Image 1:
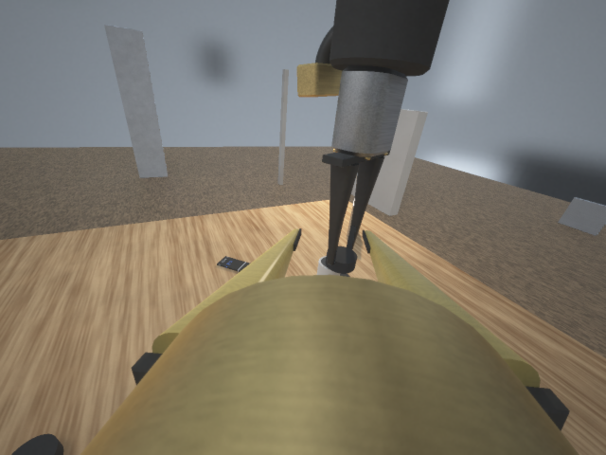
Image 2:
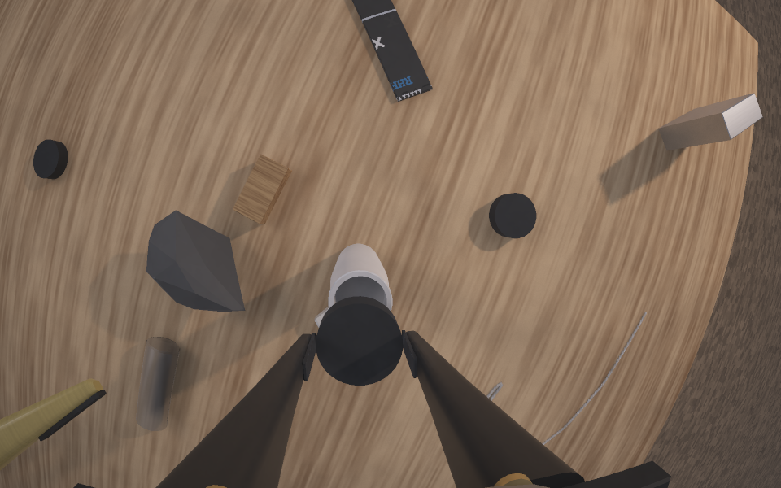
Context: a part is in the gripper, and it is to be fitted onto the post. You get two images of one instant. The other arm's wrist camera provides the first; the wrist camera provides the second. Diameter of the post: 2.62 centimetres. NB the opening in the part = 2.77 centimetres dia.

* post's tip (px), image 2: (360, 302)
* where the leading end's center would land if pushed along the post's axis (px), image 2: (358, 332)
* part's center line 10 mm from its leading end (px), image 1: (341, 256)

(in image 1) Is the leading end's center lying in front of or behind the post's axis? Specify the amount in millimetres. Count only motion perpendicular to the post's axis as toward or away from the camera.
in front, 7 mm

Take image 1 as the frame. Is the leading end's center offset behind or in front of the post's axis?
in front
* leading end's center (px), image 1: (340, 264)
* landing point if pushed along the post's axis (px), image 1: (339, 267)
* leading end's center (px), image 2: (358, 335)
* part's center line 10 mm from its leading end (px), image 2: (359, 343)
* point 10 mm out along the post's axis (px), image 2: (360, 308)
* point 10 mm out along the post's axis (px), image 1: (331, 254)
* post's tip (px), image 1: (330, 262)
